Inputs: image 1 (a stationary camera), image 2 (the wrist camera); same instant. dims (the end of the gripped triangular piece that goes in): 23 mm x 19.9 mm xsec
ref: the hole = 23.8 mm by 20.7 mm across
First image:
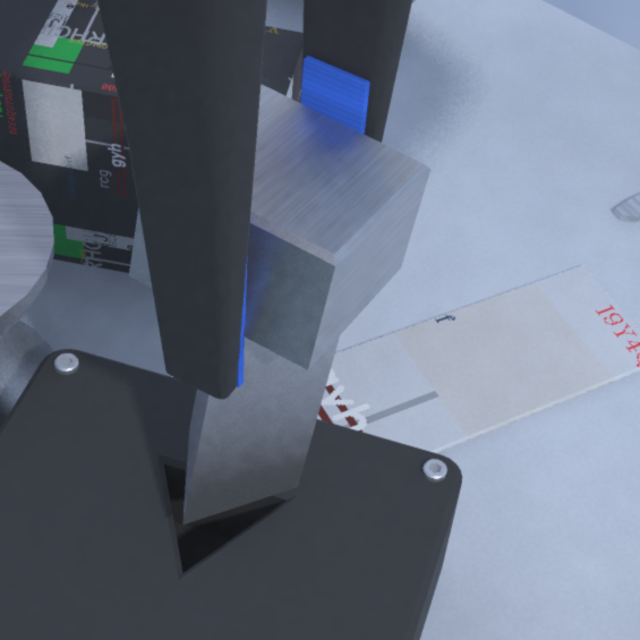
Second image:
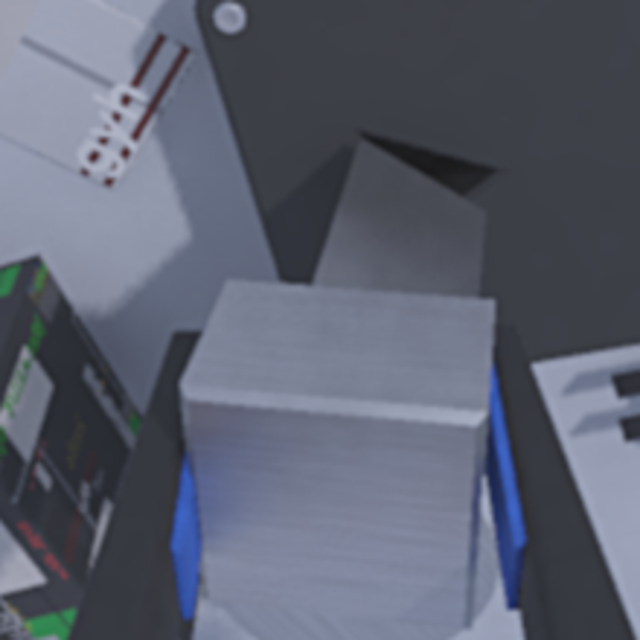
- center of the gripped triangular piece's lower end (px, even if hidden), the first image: [222, 483]
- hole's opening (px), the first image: [211, 508]
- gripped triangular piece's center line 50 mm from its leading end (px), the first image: [271, 269]
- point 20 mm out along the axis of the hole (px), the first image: [212, 440]
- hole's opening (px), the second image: [416, 189]
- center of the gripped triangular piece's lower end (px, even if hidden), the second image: [403, 202]
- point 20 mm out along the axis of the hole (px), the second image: [425, 259]
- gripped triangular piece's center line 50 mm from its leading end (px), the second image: [358, 399]
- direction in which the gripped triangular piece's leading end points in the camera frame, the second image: [0.15, -0.50, 0.85]
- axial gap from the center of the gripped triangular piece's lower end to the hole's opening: 5.1 mm
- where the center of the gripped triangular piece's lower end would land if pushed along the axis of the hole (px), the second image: [401, 186]
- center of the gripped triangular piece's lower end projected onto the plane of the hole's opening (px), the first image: [222, 499]
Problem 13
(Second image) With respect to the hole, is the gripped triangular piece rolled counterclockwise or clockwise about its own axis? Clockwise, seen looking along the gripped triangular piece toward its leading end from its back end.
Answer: clockwise
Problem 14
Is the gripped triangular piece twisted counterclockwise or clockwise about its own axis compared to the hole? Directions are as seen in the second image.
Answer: clockwise
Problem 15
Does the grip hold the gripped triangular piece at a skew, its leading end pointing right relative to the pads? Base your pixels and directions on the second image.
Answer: yes
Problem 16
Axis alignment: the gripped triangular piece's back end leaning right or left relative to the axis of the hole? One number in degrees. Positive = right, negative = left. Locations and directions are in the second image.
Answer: -8.9
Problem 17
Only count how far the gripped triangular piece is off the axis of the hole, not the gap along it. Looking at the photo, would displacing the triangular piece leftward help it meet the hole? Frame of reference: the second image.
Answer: No
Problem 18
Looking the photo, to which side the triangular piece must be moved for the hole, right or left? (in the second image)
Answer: Right
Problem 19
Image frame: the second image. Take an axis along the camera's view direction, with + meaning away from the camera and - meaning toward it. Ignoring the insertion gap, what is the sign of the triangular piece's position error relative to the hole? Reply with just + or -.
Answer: -
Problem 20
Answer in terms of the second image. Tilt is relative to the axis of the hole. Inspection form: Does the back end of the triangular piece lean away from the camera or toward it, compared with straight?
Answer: The back end leans 4.5° toward the camera.
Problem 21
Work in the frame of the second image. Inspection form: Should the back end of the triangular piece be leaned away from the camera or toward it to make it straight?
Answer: The back end should be leaned 4.5° away from the camera.
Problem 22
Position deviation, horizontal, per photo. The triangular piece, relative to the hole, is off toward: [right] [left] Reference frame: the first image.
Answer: Right
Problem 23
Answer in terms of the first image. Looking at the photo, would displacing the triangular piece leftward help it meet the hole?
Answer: Yes
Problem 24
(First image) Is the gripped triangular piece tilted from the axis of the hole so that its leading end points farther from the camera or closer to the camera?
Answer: closer
